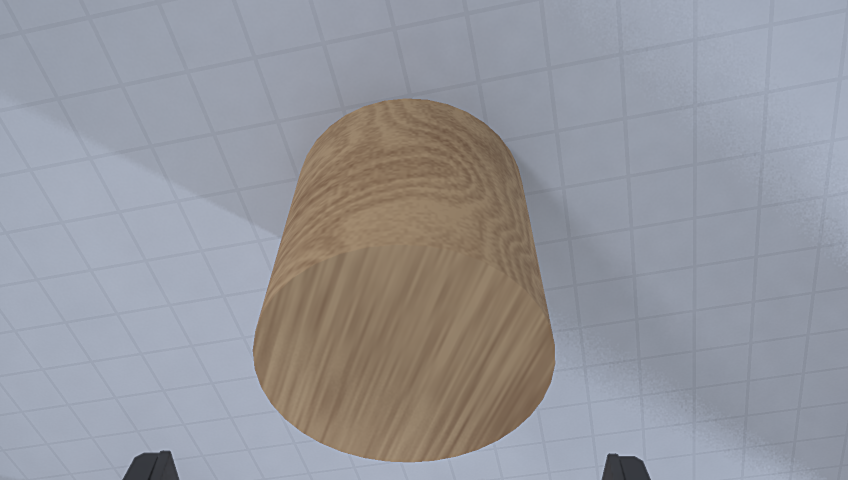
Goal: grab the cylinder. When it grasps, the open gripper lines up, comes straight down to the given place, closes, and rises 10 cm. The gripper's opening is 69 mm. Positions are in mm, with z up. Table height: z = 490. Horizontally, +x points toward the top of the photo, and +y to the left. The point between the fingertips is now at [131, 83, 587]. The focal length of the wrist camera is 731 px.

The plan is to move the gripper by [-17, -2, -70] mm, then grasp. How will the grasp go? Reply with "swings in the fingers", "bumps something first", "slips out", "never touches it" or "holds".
holds

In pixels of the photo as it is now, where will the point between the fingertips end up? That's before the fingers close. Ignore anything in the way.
[410, 280]
